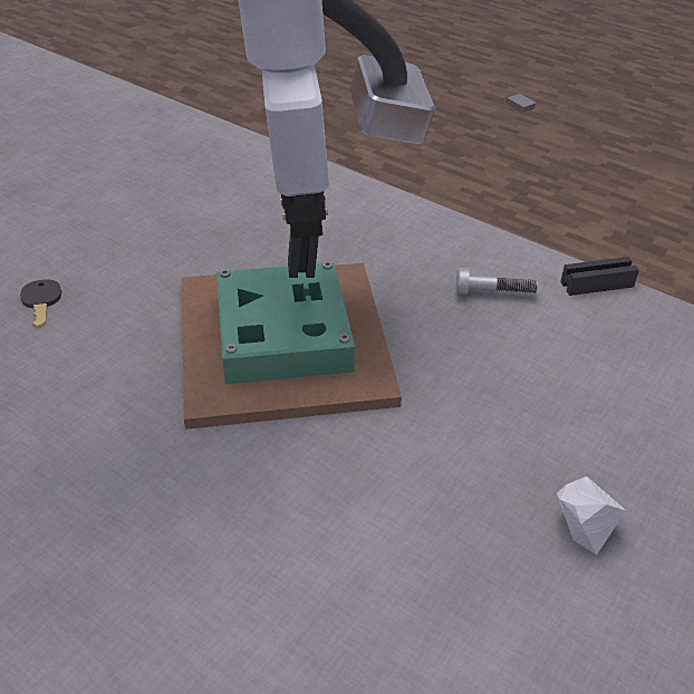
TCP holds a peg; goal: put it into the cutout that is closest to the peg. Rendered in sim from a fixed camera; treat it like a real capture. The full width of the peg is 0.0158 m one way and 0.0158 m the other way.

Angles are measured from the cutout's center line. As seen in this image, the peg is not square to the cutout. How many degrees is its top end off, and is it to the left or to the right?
5 degrees, to the right
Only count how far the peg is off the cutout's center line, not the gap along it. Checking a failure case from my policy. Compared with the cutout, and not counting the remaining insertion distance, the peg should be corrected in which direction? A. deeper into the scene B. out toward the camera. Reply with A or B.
B
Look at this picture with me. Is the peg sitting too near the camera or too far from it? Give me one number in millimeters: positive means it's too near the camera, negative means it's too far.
-2.3 mm
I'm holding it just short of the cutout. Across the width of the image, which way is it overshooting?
To the left.
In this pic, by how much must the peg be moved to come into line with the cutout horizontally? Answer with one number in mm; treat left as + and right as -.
-3.7 mm
